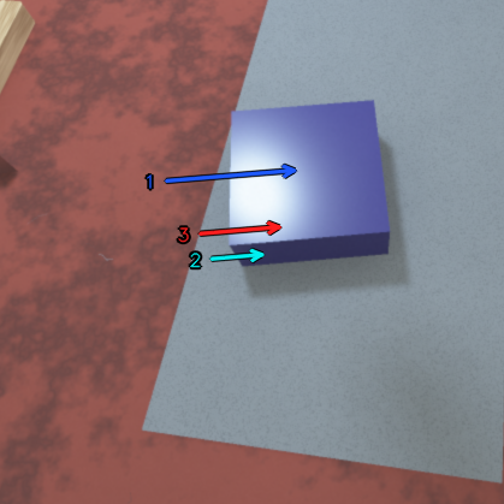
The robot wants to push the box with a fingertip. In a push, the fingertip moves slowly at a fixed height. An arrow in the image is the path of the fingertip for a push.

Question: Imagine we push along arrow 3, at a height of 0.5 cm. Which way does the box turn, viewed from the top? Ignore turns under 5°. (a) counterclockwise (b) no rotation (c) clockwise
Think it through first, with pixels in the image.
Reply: The push goes from [200, 233] to [278, 227].
In the image, it goes mostly right.
The center of mass is at [309, 182]. Projected to the push's height, it's at [311, 191].
The push's line passes below the center of mass.
Pushing right, below the center of mass, turns it counterclockwise.
Answer: a
